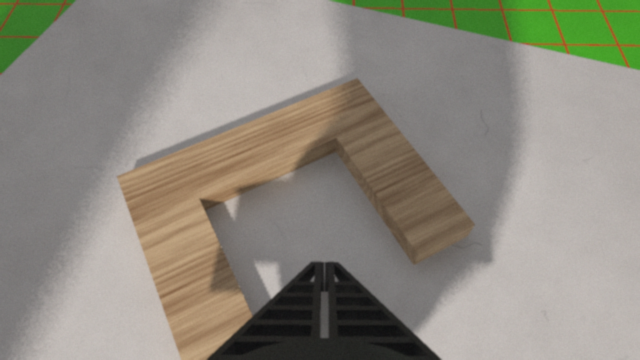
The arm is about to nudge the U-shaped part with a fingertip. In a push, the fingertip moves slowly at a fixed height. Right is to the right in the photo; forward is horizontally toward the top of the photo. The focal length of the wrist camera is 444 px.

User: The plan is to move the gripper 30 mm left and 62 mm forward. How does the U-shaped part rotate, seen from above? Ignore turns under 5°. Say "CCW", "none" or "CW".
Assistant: none

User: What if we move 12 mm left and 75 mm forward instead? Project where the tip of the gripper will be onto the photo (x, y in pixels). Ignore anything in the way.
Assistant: (298, 115)
